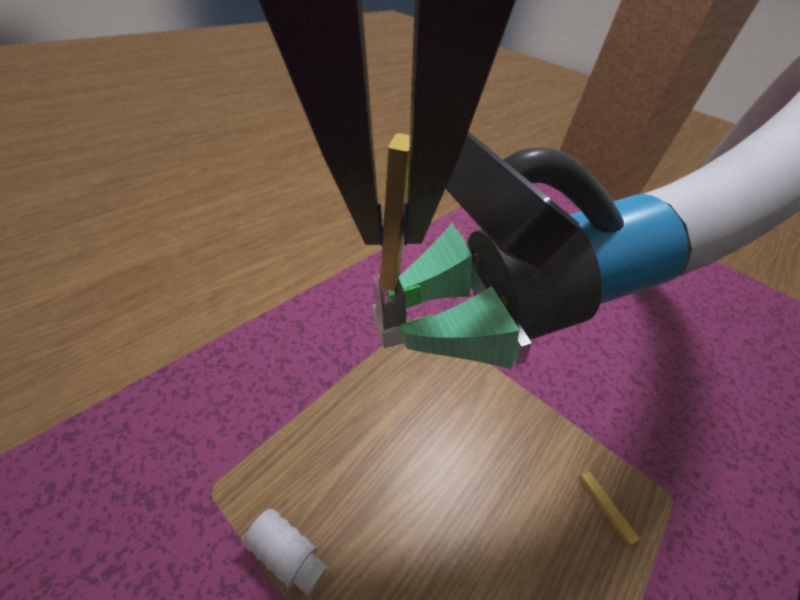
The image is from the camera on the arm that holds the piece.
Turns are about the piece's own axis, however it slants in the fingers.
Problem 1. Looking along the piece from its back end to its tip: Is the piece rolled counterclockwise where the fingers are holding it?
no

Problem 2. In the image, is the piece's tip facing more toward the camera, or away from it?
away

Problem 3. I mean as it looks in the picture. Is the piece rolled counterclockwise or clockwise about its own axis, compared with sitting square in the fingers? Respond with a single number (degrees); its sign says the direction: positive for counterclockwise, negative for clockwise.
-15.8

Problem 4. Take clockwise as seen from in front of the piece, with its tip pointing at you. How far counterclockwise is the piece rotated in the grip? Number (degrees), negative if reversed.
15.8

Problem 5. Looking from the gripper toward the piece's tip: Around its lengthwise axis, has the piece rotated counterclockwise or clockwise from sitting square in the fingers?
clockwise
